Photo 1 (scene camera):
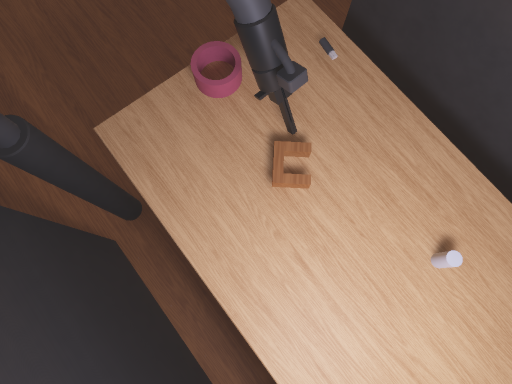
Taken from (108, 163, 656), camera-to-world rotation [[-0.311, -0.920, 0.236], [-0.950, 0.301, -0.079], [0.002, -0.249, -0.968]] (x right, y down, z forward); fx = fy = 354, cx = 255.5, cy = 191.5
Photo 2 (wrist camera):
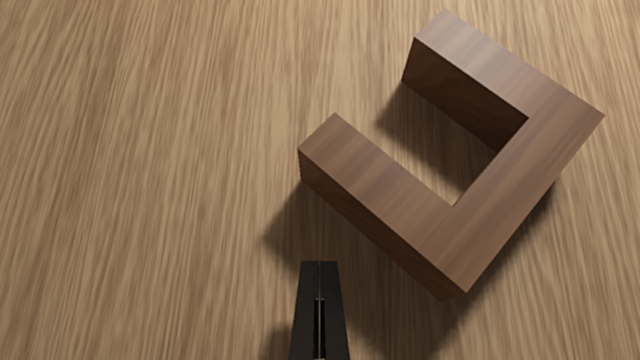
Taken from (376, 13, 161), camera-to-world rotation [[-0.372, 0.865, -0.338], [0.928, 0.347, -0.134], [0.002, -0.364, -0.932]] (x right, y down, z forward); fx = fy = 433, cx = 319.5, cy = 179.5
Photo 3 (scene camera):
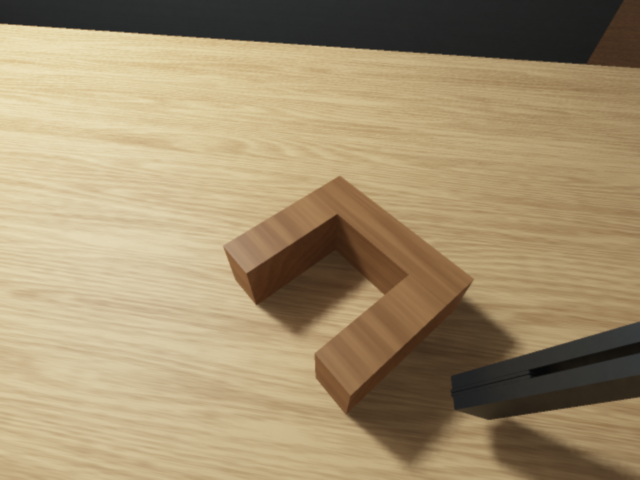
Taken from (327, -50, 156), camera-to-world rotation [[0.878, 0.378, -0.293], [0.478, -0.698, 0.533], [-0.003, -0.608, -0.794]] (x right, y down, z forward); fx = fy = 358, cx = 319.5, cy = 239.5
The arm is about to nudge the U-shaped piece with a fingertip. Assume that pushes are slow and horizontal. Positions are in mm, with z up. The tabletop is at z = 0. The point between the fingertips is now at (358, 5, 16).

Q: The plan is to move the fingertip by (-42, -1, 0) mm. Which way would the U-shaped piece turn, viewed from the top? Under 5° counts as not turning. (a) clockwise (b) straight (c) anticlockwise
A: a

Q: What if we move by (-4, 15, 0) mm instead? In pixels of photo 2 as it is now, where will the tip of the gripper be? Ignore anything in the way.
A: (366, 289)

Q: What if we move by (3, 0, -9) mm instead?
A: (315, 296)

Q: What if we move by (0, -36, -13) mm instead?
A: (229, 252)

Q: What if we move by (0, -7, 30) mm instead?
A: (295, 259)
